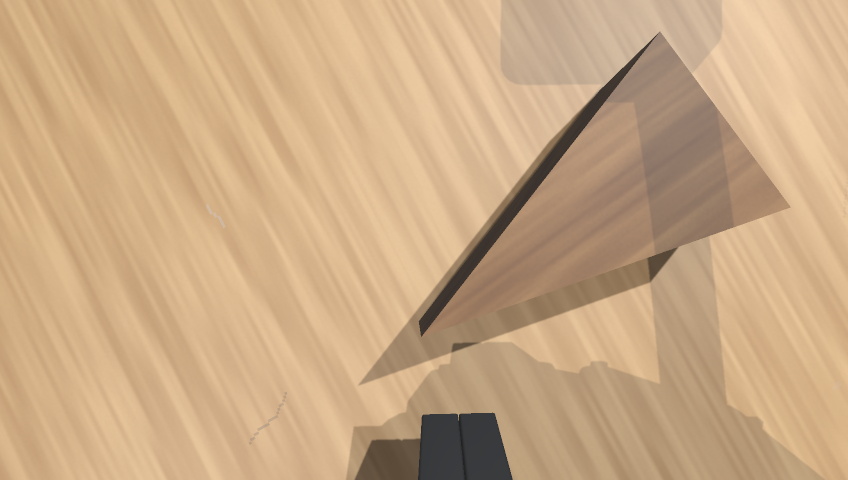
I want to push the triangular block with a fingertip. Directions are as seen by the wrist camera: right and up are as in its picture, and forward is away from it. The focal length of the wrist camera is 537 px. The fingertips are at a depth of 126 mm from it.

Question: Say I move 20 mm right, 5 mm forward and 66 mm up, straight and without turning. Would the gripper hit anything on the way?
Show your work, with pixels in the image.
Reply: Path of the gripper's tip: (457, 443) to (537, 163)
Height above the table: 25 mm to 25 mm
After 22 mm, a finger hits the triangular block at (451, 320).
Answer: Yes.
